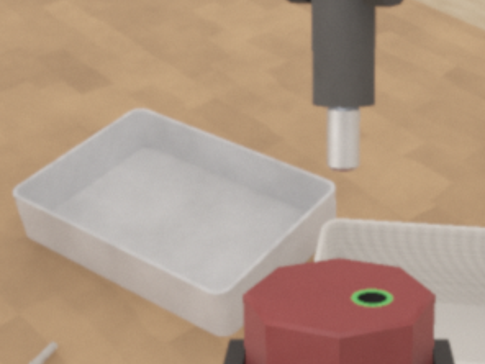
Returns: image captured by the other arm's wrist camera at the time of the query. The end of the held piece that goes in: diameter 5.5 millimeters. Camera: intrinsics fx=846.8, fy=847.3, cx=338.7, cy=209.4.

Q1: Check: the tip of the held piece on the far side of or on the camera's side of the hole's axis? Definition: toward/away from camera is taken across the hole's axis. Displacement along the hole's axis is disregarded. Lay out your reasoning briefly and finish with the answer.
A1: Tip at [343, 169], hole at [372, 297]
Gap along the axis ≈ 27.0 mm
Pushed straight in, it lands at [343, 315]
Its miss has a component of 18.1 px towards the camera
Scale that way ≈ 2.28 px/mm
Offset = 18.1 / 2.28 = 7.9 mm
So: camera's side
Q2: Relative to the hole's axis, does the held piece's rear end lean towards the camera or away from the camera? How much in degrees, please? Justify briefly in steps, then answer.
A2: If it were straight, the held piece would be seen about 75° from end-on
It's seen about 80° from end-on
Its rear end leans 80 - 75 = 5° away from the camera, so its tip points towards the camera
So: 5 deg away
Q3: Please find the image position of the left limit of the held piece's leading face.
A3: [332, 169]
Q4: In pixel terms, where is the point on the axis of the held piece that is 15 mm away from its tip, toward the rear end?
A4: [343, 80]
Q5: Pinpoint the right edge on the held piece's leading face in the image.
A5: [354, 169]
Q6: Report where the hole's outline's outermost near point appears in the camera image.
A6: [372, 304]
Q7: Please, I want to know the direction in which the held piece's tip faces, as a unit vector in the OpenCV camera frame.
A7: [0.00, 0.97, 0.22]
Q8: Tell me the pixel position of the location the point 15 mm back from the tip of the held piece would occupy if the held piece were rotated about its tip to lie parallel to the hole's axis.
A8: [343, 81]
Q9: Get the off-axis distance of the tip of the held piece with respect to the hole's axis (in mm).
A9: 9.5
